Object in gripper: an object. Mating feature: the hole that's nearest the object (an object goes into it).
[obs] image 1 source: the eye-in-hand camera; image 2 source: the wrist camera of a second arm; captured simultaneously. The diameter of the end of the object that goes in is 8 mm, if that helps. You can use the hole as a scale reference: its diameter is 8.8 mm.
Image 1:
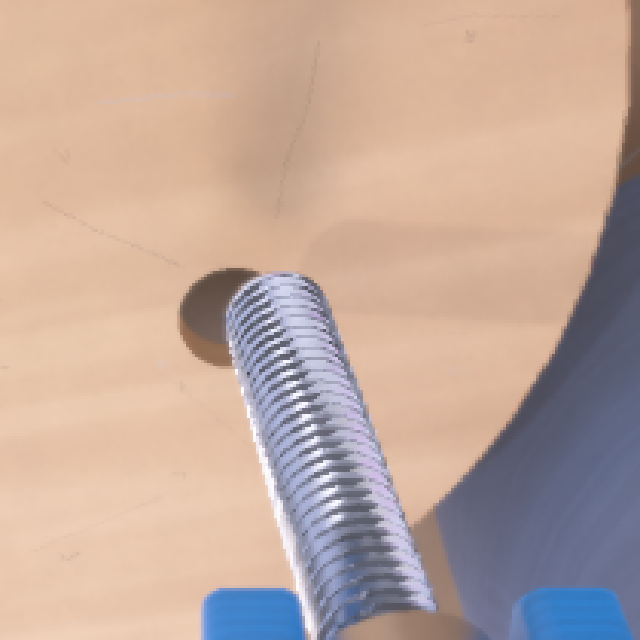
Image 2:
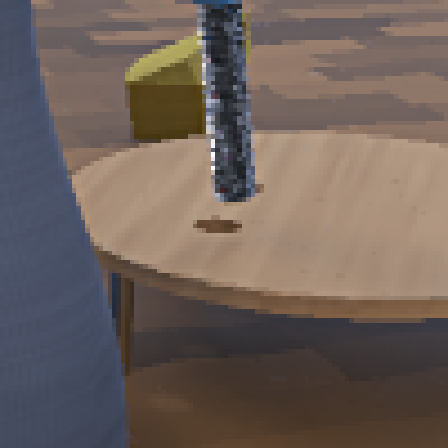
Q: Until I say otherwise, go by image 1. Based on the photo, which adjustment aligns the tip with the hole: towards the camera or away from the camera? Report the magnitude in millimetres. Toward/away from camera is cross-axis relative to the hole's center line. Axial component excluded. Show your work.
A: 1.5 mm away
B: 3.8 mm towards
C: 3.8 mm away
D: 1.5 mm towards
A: Image 1: tip at (275, 314), hole at (233, 319)
Image 2: tip at (235, 195), hole at (217, 225)
Let g be the gap along the axis, d the offset away from image 1's camera, and s the offset to the right in image 1
s ≈ 3.2 mm
In image 1 it looks 0.0 mm out along the axis: 0.48 g + 0.88 d - 0.02 s = 0.0
In image 2 it looks 5.5 mm out along the axis: 0.95 g + 0.07 d - 0.3 s = 5.5
Solving: g = 7.1 mm, d = -3.8 mm
Answer: C
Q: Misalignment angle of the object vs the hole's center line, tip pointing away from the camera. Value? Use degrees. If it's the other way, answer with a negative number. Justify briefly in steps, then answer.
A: If it were straight, the object would be seen about 29° from end-on
It's seen about 35° from end-on
Its tail end leans 35 - 29 = 6° away from the camera, so its tip points towards the camera
Answer: -6
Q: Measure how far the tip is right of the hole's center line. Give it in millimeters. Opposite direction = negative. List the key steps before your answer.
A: Tip at (275, 314), hole at (233, 319)
Gap along the axis ≈ 7.1 mm
Pushed straight in, it lands at (269, 269)
Its miss has a component of 41.5 px right
Scale that way ≈ 12.91 px/mm
Offset = 41.5 / 12.91 = 3.2 mm
Answer: 3.2
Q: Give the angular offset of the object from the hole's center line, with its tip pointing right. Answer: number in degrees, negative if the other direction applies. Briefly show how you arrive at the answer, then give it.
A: Tip at (275, 314)
30 mm back along its center line: (361, 582)
If it were straight, that would be at (308, 552)
The difference has a component of 49.5 px right
At about 16.41 px/mm, that's 49.5 / 16.41 = 3.0 mm
Its tail end leans asin(3.0 / 30) = 6° that way, so its tip points left
Answer: -6
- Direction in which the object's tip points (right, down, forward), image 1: [-0.11, -0.68, 0.72]
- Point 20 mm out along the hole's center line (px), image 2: (222, 120)
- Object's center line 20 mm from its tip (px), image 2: (226, 90)
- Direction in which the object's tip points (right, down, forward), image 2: [0.15, 0.93, 0.34]
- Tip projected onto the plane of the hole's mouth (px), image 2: (233, 233)
